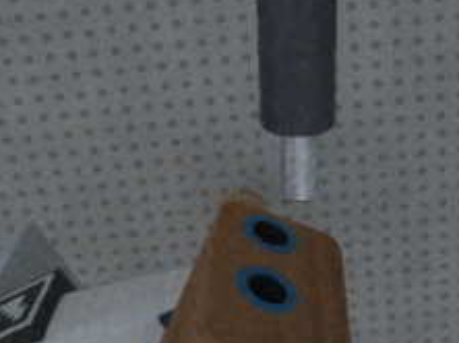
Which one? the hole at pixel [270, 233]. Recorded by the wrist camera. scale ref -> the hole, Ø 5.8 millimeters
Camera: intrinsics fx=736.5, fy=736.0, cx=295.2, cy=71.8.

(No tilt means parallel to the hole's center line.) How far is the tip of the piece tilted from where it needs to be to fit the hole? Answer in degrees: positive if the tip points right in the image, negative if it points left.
+23°
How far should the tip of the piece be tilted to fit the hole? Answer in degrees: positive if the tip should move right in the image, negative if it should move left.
-23°
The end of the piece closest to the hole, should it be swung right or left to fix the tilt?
It should be swung left.
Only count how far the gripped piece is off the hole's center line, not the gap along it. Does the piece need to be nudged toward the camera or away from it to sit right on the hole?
Away from it
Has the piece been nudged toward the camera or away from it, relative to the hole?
Toward it
